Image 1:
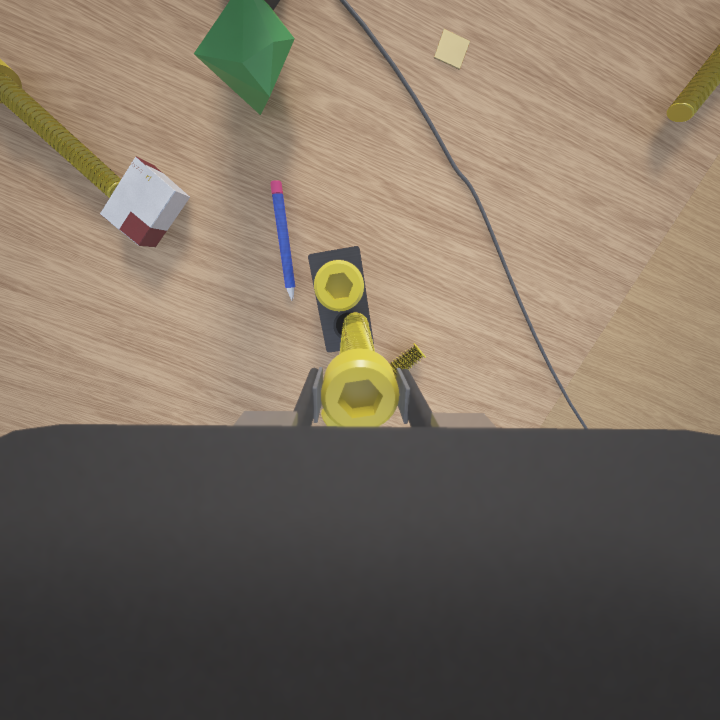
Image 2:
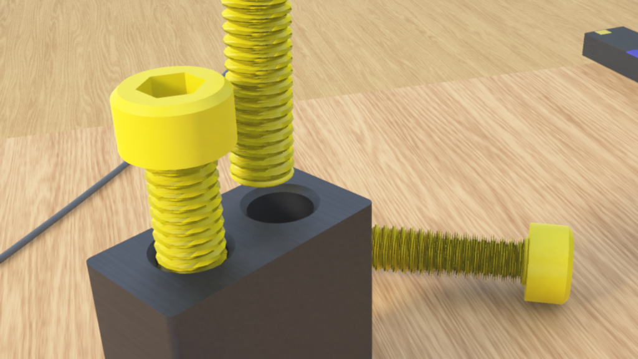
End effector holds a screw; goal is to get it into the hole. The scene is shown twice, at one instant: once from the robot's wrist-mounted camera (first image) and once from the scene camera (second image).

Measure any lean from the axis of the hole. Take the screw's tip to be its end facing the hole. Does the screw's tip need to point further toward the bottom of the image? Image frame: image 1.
Yes

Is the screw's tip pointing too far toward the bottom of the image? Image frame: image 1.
No

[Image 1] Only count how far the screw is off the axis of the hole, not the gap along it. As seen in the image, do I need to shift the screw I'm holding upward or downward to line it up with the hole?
downward

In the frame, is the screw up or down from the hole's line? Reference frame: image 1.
It's up from the line in the frame.

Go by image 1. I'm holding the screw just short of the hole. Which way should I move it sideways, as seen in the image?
Left.

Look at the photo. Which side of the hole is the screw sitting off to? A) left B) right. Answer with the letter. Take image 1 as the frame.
B
